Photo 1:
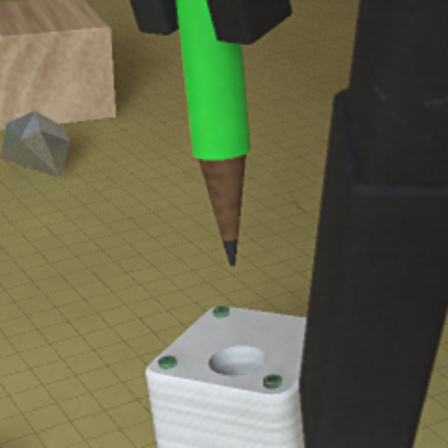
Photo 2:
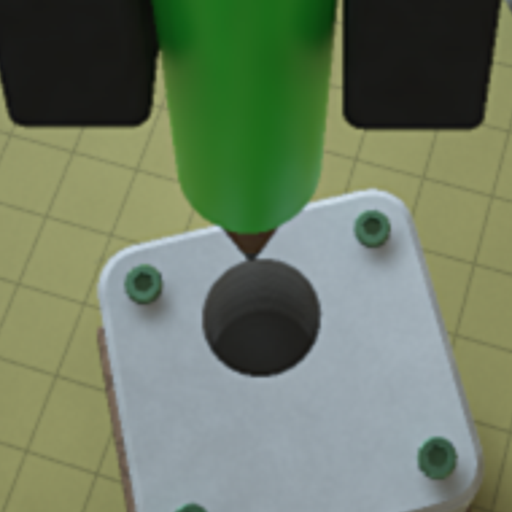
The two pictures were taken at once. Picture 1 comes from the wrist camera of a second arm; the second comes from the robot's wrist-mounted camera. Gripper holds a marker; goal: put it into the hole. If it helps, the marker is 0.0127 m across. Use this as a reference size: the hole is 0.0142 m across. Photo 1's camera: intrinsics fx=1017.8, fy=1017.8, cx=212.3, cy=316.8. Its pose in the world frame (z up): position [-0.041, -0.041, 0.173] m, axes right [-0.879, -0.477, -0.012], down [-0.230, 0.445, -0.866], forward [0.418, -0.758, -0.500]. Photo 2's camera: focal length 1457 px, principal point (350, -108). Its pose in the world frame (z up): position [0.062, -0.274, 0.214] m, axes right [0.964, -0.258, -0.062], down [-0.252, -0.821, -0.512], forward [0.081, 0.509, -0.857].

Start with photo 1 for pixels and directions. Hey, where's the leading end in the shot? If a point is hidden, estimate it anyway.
(232, 265)
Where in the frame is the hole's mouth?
(237, 360)
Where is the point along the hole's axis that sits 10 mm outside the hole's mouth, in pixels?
(233, 323)
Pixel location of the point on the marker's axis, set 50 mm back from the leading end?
(211, 43)
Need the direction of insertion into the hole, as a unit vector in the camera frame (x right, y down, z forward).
[0.11, 0.89, 0.45]
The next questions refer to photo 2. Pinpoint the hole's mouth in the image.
(261, 316)
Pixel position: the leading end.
(251, 255)
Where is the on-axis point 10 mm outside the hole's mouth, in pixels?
(261, 290)
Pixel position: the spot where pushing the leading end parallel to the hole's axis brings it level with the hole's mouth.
(254, 324)
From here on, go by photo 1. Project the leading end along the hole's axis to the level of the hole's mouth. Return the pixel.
(242, 359)
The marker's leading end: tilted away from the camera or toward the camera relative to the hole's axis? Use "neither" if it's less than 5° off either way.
neither
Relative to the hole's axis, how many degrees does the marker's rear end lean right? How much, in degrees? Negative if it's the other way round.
1
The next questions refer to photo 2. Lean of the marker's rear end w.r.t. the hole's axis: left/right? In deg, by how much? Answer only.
0°
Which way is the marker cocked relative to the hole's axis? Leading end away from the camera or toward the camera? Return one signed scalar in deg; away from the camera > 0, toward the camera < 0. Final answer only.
2
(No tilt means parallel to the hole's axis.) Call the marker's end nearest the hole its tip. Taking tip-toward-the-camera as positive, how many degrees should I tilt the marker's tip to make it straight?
2 degrees
